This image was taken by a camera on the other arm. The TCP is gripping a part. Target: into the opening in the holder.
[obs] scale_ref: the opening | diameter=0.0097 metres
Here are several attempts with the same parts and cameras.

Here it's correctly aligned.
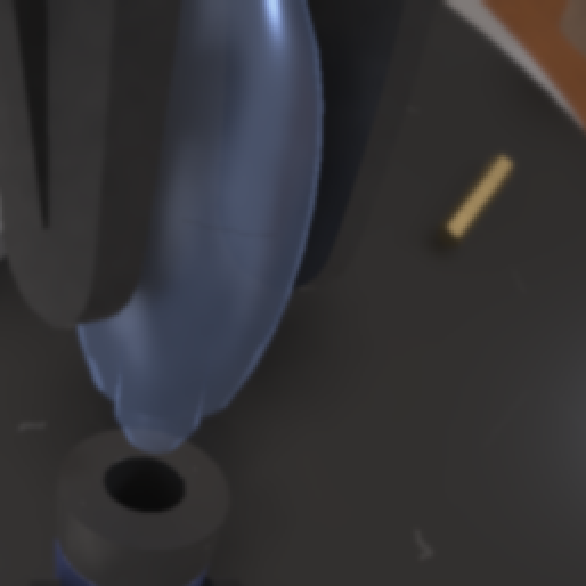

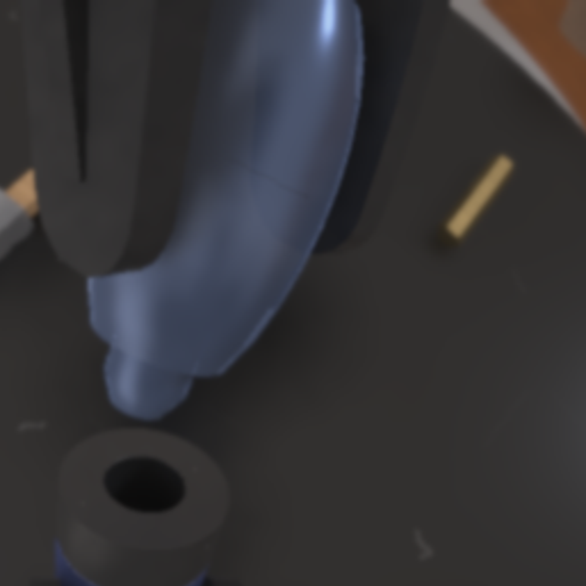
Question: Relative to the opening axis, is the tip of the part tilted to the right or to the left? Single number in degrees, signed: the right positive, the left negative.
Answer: -11
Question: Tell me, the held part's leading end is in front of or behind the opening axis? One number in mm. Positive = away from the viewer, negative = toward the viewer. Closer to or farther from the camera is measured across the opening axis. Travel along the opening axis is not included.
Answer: 0.9
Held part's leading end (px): [136, 404]
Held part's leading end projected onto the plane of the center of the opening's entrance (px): [126, 474]

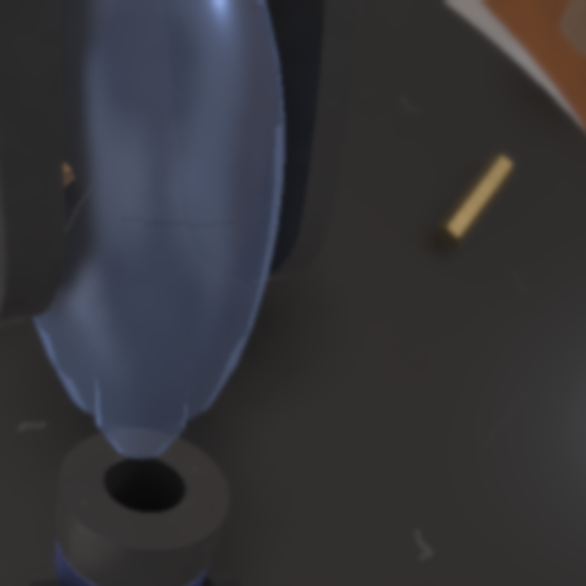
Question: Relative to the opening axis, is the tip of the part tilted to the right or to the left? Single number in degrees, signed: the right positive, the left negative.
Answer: 5
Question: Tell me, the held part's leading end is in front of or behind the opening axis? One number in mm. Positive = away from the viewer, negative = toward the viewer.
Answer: -3.3
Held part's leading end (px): [140, 439]
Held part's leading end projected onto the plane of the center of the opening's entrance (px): [130, 499]

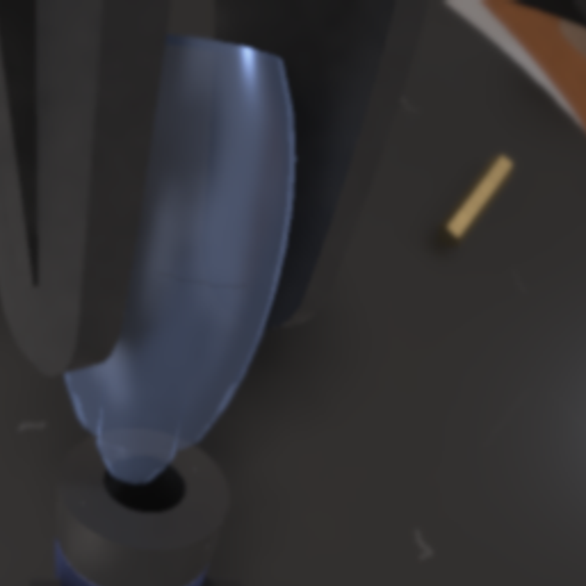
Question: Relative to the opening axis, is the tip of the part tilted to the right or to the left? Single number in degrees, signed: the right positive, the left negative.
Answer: -1
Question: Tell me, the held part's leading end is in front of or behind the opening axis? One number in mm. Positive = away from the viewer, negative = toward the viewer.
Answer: 0.5
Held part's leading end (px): [132, 466]
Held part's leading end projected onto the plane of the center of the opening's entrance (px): [130, 477]
